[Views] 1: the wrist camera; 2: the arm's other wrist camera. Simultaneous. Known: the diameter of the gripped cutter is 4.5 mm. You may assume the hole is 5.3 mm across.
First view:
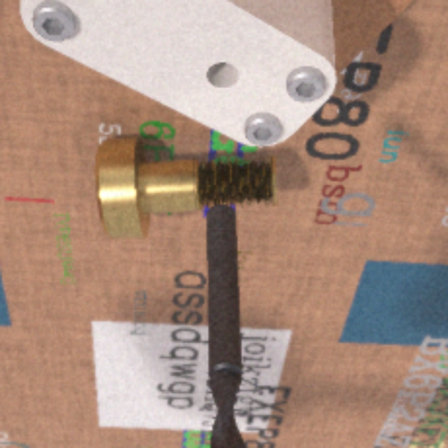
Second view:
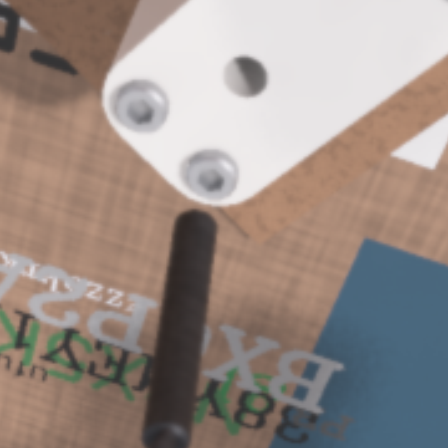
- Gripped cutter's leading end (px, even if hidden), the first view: [221, 213]
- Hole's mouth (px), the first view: [222, 75]
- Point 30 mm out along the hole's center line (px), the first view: [221, 223]
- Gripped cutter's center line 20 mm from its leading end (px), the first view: [224, 315]
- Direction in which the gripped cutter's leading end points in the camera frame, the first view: [-0.03, -0.85, 0.52]
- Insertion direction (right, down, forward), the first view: [0.00, -0.90, 0.43]
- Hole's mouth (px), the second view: [245, 77]
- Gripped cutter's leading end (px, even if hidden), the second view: [196, 224]
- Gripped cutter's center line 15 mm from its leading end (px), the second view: [181, 325]
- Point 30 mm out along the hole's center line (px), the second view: [194, 237]
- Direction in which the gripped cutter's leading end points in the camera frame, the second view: [0.11, -0.79, 0.60]
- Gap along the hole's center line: 28.0 mm
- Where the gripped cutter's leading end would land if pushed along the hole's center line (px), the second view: [243, 75]
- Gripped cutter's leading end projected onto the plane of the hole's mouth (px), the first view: [222, 76]

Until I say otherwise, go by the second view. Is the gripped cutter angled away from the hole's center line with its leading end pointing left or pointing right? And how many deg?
6° left

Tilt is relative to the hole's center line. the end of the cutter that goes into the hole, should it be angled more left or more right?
right
